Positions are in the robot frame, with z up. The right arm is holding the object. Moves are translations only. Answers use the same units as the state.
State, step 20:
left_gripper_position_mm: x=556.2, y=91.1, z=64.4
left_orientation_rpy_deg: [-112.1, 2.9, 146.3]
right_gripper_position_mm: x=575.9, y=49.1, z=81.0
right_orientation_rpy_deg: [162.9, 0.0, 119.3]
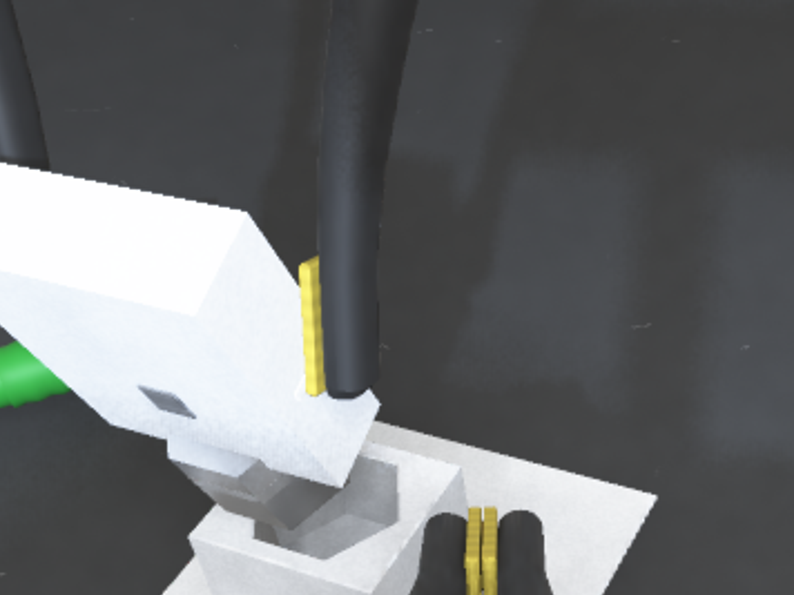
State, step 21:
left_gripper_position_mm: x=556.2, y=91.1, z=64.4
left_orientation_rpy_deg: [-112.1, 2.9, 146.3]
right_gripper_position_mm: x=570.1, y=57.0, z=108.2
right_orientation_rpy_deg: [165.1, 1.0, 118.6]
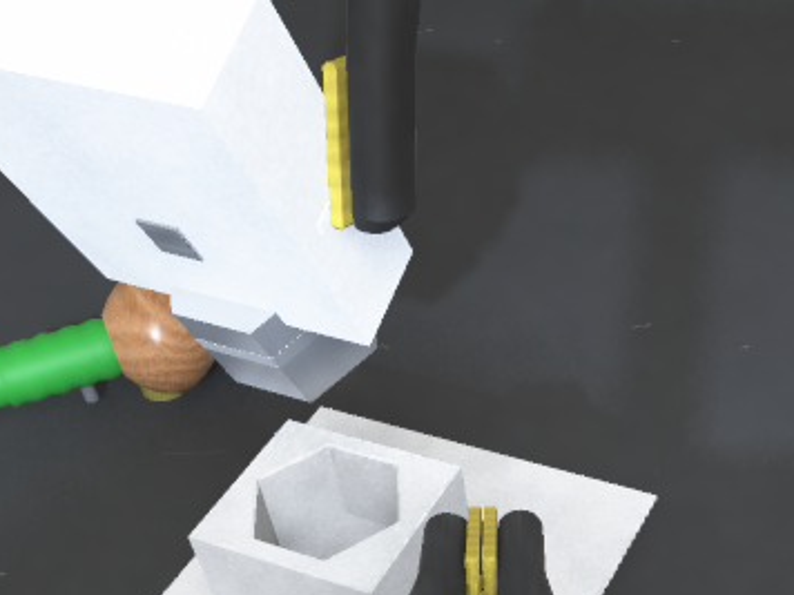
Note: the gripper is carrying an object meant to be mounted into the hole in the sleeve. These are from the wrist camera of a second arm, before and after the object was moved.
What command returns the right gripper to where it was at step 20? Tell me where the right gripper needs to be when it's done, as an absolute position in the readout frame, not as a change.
x=575.9, y=49.1, z=81.0

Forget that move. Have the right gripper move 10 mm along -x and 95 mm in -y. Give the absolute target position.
x=560.1, y=-38.0, z=108.2
